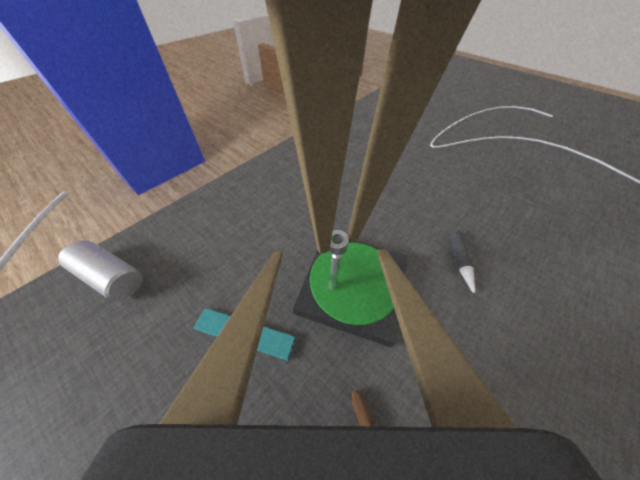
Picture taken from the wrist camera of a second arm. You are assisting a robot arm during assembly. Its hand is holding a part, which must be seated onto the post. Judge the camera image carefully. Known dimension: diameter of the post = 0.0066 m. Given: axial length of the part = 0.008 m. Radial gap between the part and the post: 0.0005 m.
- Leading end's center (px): (337, 246)
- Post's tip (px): (337, 253)
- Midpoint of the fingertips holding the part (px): (337, 245)
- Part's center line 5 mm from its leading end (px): (337, 241)
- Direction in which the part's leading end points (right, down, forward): [0.07, 0.56, 0.83]
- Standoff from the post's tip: 9.2 mm
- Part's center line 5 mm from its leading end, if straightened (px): (338, 241)
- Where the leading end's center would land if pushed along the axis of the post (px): (336, 254)
